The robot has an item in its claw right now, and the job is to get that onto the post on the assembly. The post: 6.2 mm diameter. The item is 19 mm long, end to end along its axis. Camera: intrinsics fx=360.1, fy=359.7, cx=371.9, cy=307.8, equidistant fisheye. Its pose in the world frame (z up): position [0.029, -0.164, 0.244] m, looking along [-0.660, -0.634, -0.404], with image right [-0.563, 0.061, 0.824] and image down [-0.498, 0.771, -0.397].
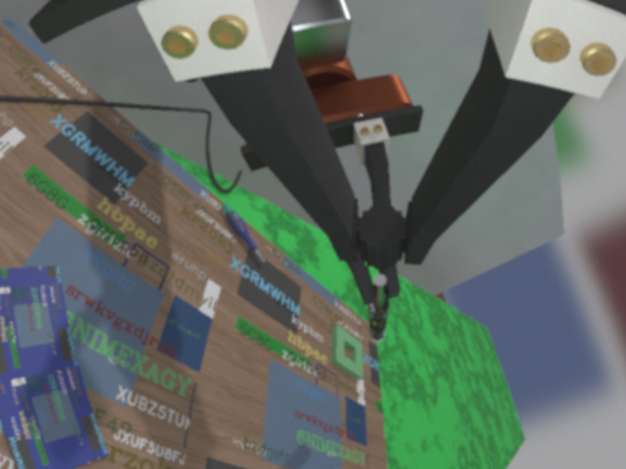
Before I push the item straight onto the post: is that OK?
Yes. It's lined up and straight, so guide it straight on.

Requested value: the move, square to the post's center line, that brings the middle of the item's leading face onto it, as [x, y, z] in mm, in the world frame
[0.0, 0.0, 0.0]

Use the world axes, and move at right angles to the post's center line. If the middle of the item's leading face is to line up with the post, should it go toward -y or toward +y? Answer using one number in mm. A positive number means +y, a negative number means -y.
0.0

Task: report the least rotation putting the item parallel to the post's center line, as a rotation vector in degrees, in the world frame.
[0, 0, 0]

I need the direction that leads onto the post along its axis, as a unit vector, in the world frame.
[-0.77, -0.41, -0.49]

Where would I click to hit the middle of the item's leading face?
x=381, y=248

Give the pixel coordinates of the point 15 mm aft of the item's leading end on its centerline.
x=382, y=231

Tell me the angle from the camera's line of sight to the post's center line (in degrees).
20°

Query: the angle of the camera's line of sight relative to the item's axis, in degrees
25°

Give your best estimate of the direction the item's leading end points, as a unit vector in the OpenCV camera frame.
[0.00, 0.26, 0.97]

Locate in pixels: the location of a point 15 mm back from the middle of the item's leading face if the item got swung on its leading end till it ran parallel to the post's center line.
x=382, y=231

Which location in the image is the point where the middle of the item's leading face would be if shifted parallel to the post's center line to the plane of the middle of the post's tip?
x=379, y=280
